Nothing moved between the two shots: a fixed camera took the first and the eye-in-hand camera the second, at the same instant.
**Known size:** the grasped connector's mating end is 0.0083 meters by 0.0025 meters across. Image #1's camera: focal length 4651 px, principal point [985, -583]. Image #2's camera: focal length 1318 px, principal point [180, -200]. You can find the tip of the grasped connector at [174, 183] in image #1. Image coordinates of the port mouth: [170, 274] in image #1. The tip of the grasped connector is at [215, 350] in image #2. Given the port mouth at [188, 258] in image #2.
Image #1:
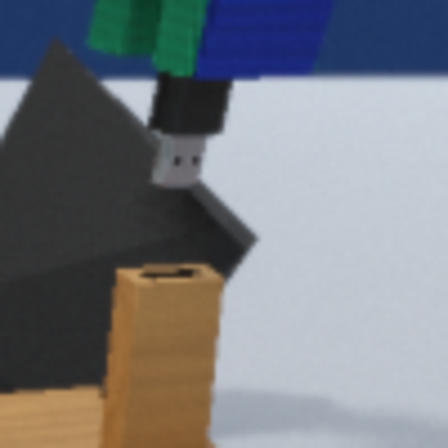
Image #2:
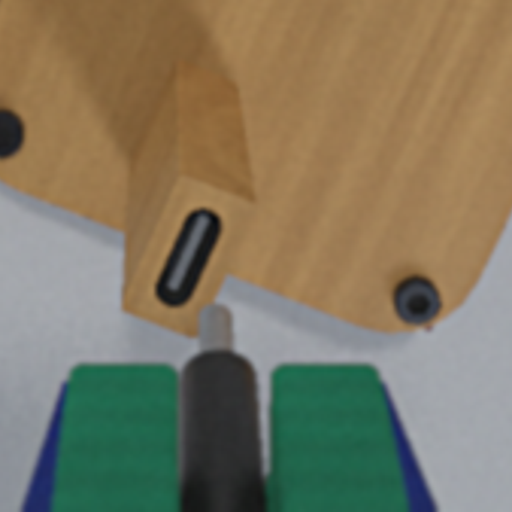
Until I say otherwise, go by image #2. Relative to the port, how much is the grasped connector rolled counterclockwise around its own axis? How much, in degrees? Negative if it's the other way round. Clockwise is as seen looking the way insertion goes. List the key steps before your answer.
Across its tip, its midline runs from [198, 350] to [232, 350]
Matched to the port, that would run from [199, 344] to [231, 356]
So it's rolled about 23° counterclockwise
Answer: 23
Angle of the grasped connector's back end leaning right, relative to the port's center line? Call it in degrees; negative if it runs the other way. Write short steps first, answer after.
Tip at [215, 350]
10 mm back along its center line: [219, 454]
If it were straight, that would be at [221, 437]
The difference has a component of 3.3 px left
At about 15.39 px/mm, that's 3.3 / 15.39 = 0.2 mm
Its back end leans asin(0.2 / 10) = 1° that way, so its tip points right
Answer: -1
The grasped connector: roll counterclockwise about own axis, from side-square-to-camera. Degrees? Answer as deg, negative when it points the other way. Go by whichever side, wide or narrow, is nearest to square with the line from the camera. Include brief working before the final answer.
Across its tip, its midline runs from [198, 350] to [232, 350]
Square to the camera, that would run from [198, 350] to [232, 349]
So it's rolled about 2° clockwise
Answer: -2
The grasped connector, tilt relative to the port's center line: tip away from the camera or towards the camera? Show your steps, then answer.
Tip at [215, 350]
10 mm back along its center line: [219, 454]
If it were straight, that would be at [221, 437]
The difference has a component of 17.7 px away from the camera
At about 14.13 px/mm, that's 17.7 / 14.13 = 1.3 mm
Its back end leans asin(1.3 / 10) = 7° that way, so its tip points towards the camera
Answer: Towards
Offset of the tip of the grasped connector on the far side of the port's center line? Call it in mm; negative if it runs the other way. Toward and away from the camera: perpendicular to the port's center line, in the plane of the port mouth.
0.9
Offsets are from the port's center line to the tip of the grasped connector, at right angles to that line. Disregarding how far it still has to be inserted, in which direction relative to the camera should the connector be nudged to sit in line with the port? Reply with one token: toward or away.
toward
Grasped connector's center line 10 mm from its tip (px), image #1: [189, 109]
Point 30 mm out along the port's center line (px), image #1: [193, 52]
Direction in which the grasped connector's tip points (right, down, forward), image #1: [-0.19, 0.98, -0.01]
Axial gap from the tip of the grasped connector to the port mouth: 11.8 mm
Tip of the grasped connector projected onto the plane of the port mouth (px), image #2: [209, 267]
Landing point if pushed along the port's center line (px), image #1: [165, 270]
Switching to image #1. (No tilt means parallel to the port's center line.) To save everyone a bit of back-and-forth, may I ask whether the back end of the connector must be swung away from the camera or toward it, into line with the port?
Toward
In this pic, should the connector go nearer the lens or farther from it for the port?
Nearer
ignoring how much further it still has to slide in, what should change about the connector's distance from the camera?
make it closer
